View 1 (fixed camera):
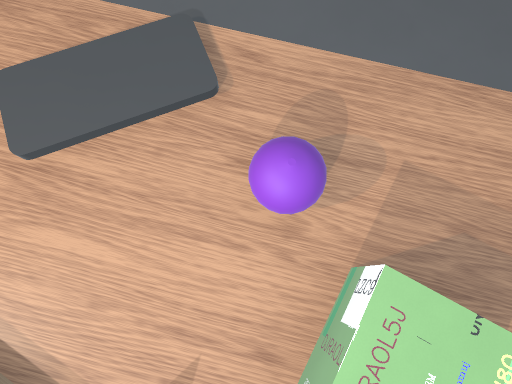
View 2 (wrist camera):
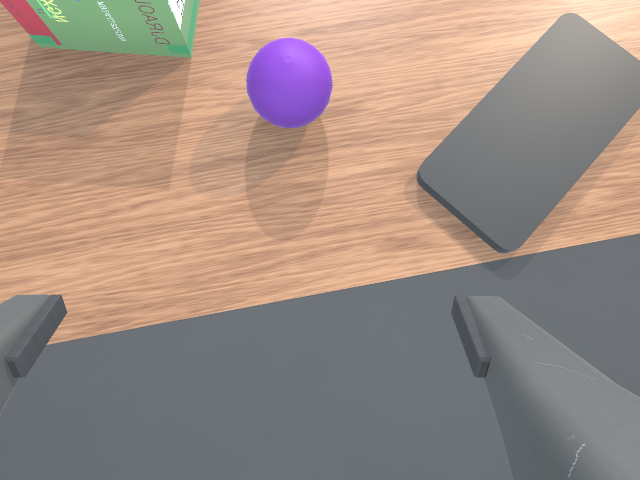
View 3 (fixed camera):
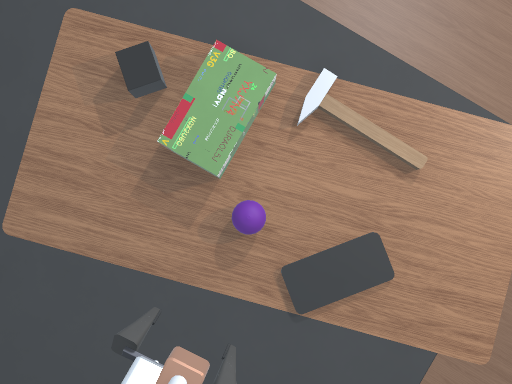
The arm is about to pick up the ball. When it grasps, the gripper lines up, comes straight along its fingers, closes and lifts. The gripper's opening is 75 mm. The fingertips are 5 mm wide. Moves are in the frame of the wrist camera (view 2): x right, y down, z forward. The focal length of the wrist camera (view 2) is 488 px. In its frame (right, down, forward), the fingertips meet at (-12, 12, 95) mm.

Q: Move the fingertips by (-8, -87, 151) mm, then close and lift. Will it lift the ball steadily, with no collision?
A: Yes
